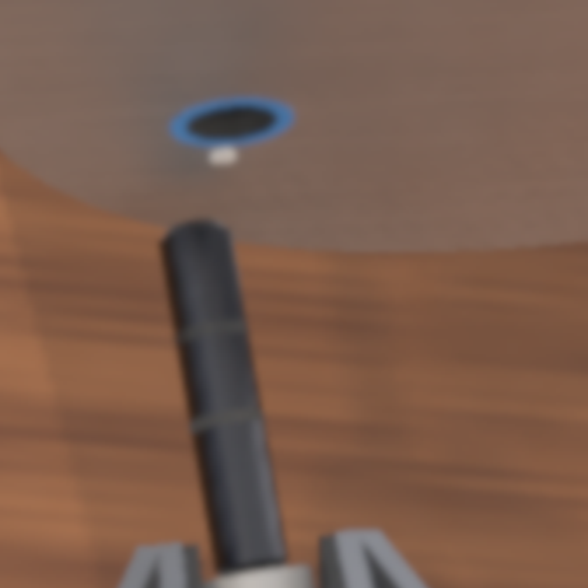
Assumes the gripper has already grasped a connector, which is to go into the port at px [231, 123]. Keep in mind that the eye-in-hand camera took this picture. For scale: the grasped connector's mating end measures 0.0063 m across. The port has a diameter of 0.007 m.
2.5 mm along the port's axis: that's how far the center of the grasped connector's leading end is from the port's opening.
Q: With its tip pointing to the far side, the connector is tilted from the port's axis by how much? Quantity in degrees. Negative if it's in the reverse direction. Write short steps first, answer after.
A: If it were straight, the connector would be seen about 72° from end-on
It's seen about 73° from end-on
Its tail end leans 73 - 72 = 1° to the far side, so its tip points to the near side
So: -1
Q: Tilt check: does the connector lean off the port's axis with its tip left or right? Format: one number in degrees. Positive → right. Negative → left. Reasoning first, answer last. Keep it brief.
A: Tip at (192, 227)
20 mm back along its center line: (233, 458)
If it were straight, that would be at (213, 460)
The difference has a component of 20.1 px right
At about 12.0 px/mm, that's 20.1 / 12.0 = 1.7 mm
Its tail end leans asin(1.7 / 20) = 5° that way, so its tip points left
So: -5
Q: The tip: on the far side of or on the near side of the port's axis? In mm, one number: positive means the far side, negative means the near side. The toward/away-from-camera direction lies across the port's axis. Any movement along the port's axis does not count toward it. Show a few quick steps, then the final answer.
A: Tip at (192, 227), port at (231, 123)
Gap along the axis ≈ 2.5 mm
Pushed straight in, it lands at (190, 199)
Its miss has a component of 71.2 px to the far side
Scale that way ≈ 4.42 px/mm
Offset = 71.2 / 4.42 = 16.1 mm
So: 16.1
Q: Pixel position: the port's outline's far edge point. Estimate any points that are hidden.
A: (232, 140)
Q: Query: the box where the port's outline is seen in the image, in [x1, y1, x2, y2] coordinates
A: [185, 104, 278, 140]
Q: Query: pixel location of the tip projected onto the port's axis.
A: (234, 155)
